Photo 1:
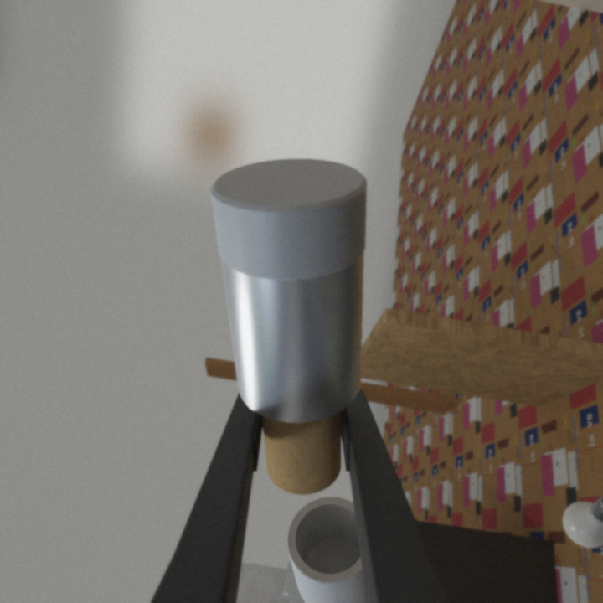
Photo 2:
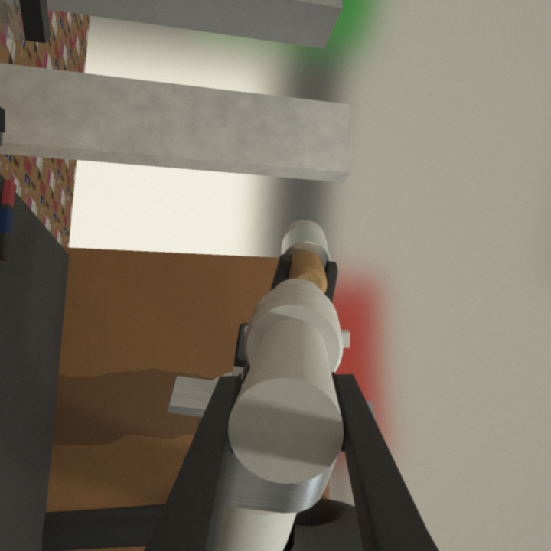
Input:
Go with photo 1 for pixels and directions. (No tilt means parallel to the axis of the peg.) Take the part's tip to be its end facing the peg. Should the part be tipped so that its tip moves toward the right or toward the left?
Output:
Its tip should move toward the right.

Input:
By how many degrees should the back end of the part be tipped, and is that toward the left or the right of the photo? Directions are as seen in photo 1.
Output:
4°, toward the left.

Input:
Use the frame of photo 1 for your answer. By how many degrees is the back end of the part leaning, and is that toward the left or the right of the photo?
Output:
4°, toward the right.

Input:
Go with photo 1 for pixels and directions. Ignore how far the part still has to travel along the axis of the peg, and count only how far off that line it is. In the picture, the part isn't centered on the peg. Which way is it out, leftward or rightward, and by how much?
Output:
Rightward, 5 mm

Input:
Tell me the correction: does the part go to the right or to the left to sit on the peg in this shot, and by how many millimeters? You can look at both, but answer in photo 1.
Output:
To the left, 5 millimeters

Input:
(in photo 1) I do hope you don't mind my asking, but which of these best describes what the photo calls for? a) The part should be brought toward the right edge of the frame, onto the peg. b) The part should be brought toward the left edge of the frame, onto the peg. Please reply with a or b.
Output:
b

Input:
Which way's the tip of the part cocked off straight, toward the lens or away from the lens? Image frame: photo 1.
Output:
Toward

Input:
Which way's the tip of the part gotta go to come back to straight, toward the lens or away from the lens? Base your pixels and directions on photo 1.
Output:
Away

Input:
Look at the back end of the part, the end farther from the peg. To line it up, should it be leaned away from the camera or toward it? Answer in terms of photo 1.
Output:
Toward it

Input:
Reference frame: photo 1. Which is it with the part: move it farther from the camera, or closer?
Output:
Move it closer to the camera, 1 mm.

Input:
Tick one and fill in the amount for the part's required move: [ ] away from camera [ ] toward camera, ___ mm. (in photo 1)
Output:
Toward camera, 1 mm

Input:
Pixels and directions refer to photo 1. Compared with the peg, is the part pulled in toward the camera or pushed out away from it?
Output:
Pushed out
